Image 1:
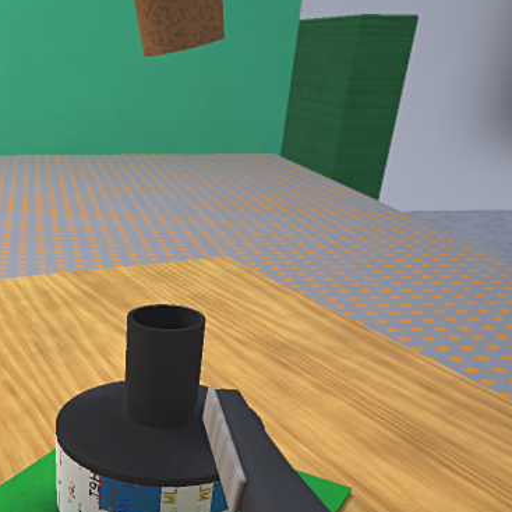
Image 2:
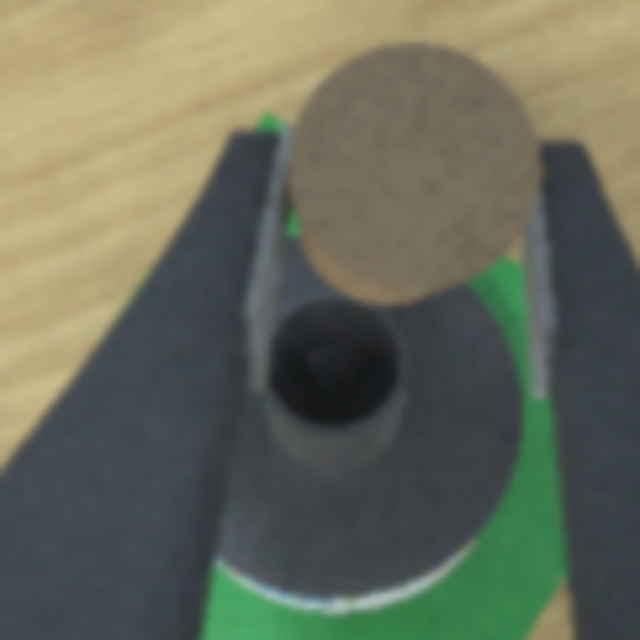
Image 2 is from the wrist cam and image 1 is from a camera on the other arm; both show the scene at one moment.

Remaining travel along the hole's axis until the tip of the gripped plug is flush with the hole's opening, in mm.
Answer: 75.6 mm
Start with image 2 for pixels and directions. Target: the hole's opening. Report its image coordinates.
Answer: [332, 362]
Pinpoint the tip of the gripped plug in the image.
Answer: [386, 214]
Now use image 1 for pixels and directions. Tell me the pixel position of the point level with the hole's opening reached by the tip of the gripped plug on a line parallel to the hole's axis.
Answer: [165, 324]
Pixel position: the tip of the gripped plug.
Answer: [183, 46]
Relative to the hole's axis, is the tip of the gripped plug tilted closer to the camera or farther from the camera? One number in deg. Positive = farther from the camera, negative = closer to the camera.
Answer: +4
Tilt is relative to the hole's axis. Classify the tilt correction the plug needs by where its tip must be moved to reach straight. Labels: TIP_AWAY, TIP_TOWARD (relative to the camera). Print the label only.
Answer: TIP_TOWARD
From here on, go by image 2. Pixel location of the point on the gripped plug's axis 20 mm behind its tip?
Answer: [402, 187]
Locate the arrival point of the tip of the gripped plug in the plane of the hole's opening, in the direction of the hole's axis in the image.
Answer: [373, 366]
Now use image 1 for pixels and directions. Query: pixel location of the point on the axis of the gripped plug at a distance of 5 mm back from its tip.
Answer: [181, 24]
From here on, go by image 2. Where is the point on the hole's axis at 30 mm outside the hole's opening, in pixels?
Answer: [331, 314]
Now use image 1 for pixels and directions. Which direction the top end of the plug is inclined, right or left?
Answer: It is inclined to the left.
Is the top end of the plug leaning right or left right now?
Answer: Left
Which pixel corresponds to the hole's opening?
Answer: [166, 317]
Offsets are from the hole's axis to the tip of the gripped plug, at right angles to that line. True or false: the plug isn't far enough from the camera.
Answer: True
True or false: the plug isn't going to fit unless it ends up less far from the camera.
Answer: False
